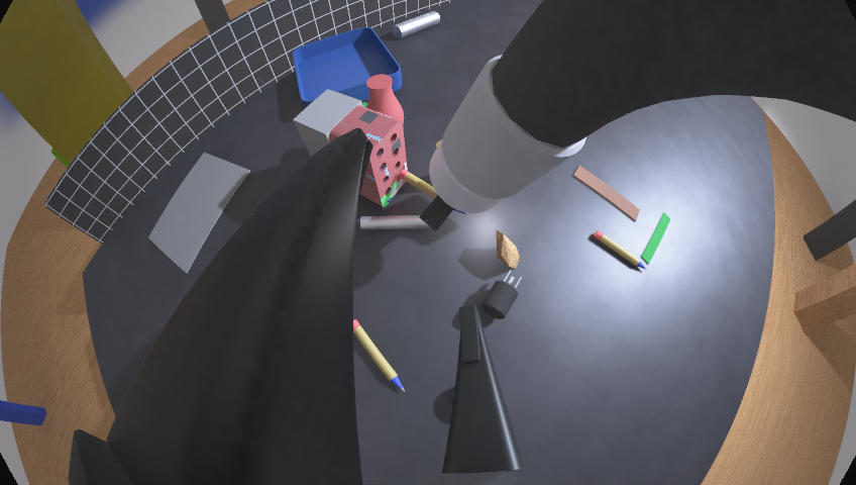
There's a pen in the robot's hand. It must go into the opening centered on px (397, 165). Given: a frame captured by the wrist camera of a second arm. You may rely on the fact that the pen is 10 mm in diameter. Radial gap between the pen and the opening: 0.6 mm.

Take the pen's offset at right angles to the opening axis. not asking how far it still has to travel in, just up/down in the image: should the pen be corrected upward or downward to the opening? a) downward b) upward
b
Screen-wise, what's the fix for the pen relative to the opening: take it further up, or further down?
Take it further up on the screen.
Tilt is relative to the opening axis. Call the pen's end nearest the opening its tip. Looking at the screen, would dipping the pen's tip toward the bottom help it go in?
Yes
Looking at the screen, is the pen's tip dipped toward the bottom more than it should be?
No
